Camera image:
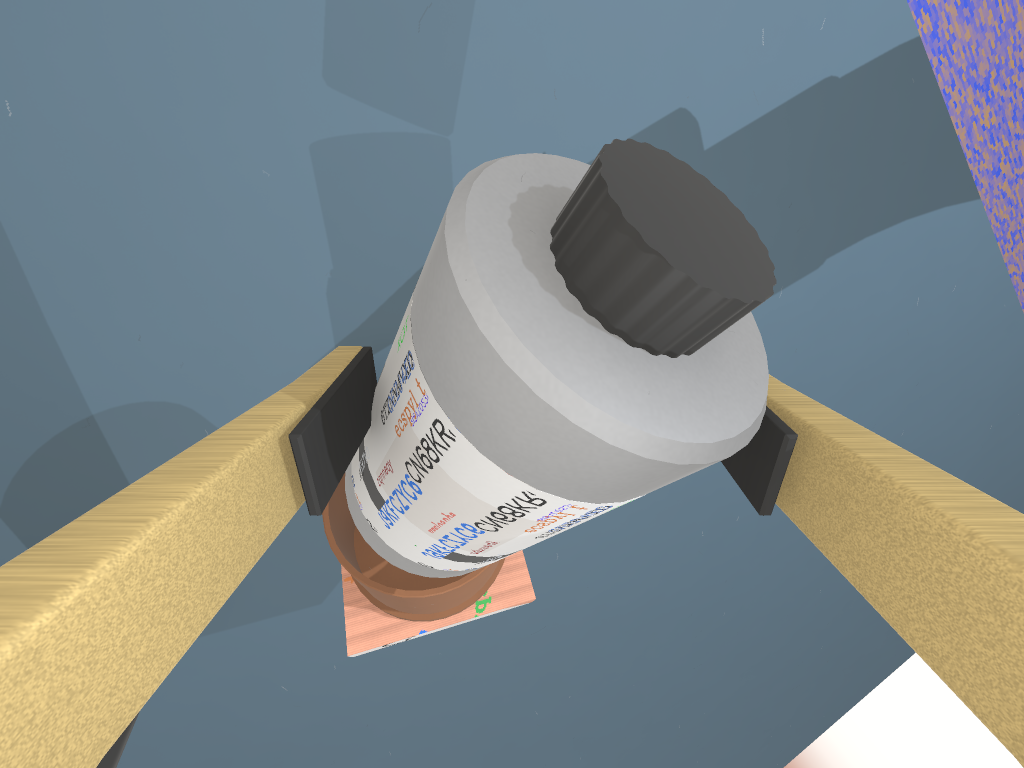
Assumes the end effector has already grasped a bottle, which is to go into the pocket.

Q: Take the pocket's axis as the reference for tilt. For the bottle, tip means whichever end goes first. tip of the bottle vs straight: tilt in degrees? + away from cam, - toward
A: +4°
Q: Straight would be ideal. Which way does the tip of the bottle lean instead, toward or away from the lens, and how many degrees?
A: Away from the lens, 4°
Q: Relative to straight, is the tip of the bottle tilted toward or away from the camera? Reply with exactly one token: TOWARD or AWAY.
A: AWAY
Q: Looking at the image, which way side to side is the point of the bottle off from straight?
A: Left
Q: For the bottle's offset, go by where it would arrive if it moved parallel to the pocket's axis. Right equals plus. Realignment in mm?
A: -6 mm
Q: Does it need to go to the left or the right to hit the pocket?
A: left
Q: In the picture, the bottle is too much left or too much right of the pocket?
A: Too much right
